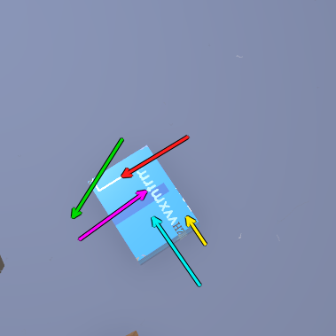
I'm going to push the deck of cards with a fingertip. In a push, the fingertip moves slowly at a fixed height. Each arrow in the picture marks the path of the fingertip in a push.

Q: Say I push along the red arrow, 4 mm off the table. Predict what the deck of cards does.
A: It slides, and turns counterclockwise by about 35° (seen from above).
